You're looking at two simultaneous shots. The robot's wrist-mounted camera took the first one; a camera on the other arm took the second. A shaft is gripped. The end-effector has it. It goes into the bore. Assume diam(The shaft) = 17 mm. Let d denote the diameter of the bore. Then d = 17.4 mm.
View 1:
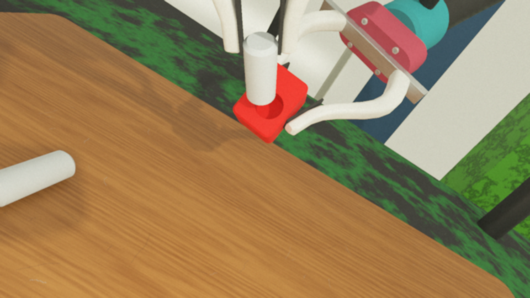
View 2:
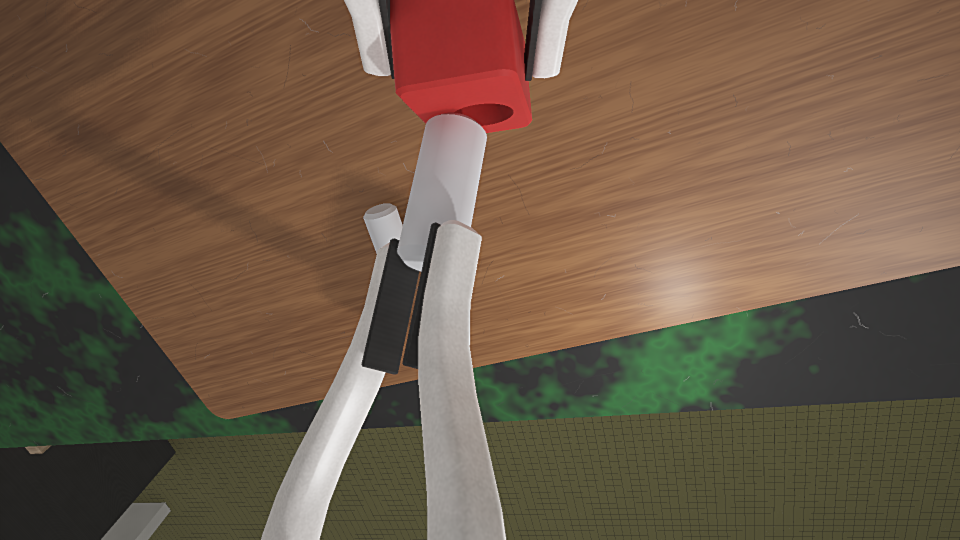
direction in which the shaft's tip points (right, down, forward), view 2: [0.16, -0.93, 0.32]
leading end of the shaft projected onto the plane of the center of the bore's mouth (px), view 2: (456, 118)
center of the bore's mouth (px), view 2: (482, 115)

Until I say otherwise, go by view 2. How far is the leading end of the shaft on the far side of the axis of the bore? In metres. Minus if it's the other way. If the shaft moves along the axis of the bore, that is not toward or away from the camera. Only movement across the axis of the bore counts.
0.0004
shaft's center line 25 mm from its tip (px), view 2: (440, 208)

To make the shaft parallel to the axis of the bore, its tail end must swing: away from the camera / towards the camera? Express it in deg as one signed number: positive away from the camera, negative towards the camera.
16.4

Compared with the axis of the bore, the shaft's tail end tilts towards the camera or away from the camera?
towards
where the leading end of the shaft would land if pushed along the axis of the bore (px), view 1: (261, 97)

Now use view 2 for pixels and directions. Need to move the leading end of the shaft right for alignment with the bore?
yes

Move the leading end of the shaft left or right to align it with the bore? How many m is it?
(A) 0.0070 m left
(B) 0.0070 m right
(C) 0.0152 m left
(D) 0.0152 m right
B
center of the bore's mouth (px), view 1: (269, 105)
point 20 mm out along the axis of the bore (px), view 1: (267, 94)

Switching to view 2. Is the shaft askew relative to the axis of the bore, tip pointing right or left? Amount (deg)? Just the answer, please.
right, 13.8 deg

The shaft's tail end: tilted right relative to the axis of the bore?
no
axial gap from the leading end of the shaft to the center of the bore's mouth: 0.0025 m
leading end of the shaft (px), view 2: (457, 127)
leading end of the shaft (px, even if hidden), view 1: (260, 95)
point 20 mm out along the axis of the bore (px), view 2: (488, 187)
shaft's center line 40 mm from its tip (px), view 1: (260, 41)
